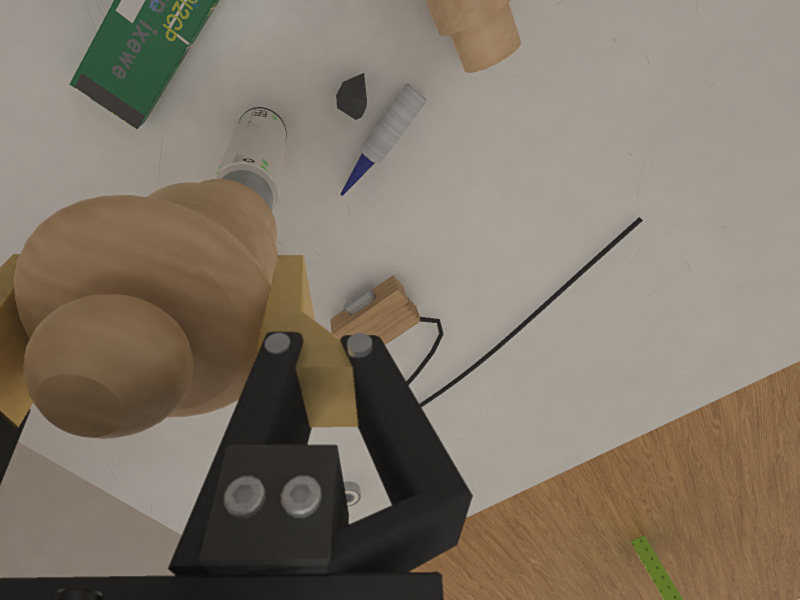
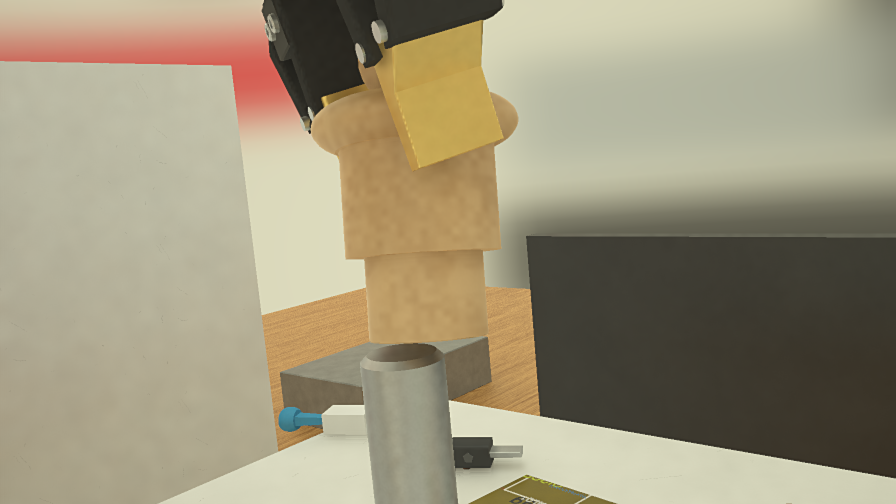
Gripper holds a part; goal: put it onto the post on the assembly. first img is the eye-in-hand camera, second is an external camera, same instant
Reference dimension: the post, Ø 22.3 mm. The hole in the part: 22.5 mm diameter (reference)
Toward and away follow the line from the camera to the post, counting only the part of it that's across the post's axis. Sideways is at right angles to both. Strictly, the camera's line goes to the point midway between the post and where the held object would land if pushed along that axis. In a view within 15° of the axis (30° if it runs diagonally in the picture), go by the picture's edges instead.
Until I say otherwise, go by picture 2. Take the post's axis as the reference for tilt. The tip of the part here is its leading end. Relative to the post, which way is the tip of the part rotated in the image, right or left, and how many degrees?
Left, 2 degrees
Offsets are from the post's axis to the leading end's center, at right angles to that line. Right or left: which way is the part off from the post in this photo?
It's off to the right.
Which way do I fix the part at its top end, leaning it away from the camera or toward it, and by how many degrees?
Toward the camera, 9°
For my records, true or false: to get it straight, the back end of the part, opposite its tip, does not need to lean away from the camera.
True
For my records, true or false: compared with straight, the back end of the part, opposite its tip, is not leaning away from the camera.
False
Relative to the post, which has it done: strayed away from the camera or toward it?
away
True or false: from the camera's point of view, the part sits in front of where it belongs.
False
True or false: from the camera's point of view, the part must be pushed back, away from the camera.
False
